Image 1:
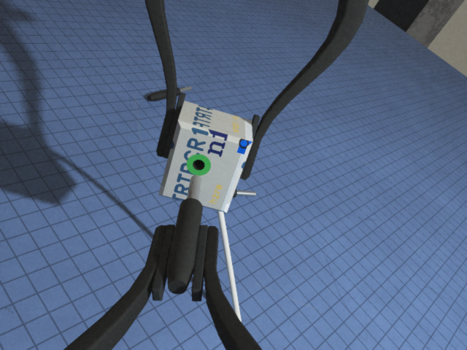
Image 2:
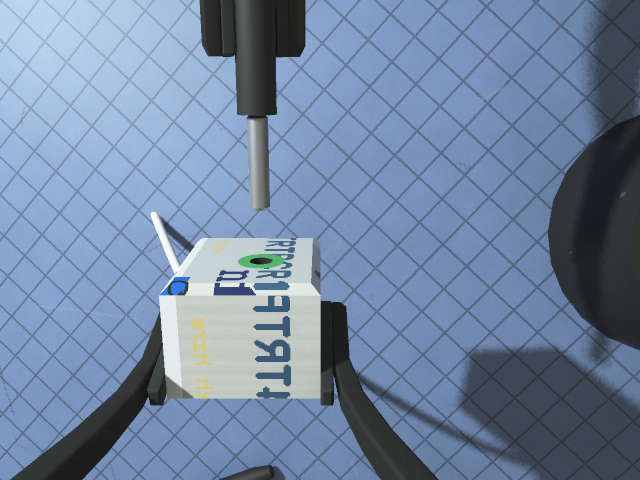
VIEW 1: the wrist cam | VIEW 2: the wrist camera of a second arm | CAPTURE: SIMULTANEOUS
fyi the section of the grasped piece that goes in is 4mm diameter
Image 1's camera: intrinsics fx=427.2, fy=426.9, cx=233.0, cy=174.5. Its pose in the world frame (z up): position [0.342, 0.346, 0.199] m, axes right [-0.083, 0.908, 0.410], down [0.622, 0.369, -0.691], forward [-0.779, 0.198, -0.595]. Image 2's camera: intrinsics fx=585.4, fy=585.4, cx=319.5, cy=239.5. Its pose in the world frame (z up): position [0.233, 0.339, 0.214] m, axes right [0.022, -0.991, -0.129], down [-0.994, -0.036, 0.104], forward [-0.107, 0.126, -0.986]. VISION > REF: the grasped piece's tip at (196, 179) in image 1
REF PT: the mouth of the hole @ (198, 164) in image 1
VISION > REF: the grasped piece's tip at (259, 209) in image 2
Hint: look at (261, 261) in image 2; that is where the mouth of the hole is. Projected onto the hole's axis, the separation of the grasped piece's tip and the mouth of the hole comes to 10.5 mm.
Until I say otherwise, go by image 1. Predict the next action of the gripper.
It's lined up and straight, so slide it straight in.
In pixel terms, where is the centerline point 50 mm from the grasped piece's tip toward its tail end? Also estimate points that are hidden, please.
(178, 279)
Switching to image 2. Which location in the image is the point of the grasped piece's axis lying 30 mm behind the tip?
(255, 46)
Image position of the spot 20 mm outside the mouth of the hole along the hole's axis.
(258, 160)
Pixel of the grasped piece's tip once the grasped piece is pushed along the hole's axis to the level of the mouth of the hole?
(261, 261)
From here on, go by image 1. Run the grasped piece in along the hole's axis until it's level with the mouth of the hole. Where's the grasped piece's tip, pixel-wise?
(198, 164)
